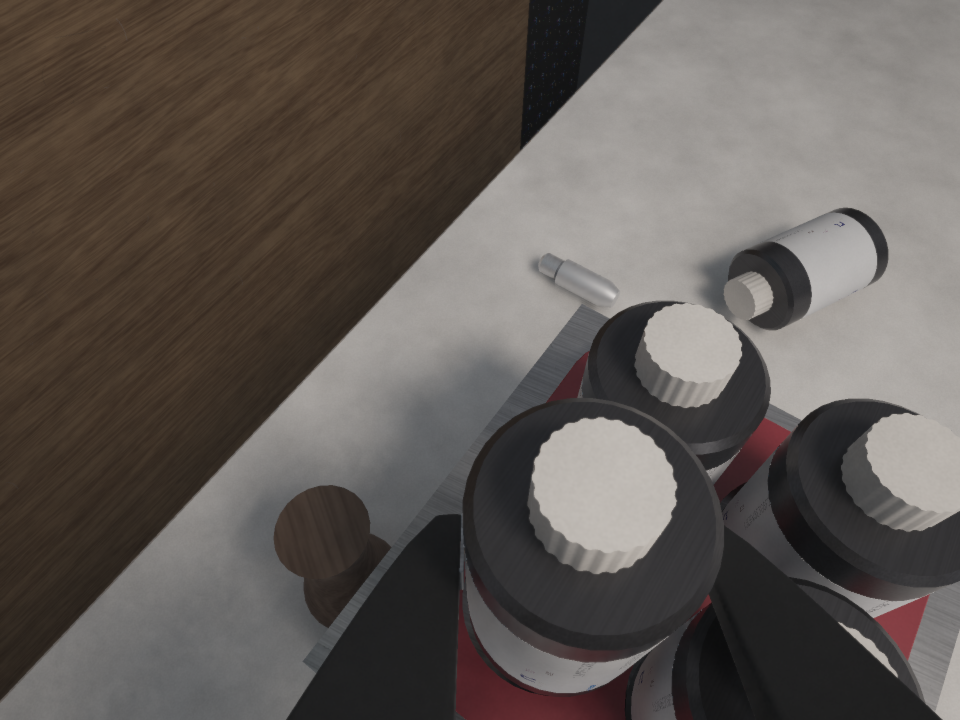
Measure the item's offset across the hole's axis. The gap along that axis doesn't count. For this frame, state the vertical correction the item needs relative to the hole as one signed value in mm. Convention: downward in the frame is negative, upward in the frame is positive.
+4.5 mm

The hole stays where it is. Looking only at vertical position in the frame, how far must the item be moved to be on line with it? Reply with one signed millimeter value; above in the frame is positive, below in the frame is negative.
+4.5 mm

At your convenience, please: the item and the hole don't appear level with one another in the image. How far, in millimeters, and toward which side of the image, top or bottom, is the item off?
Toward the bottom, 4.5 mm
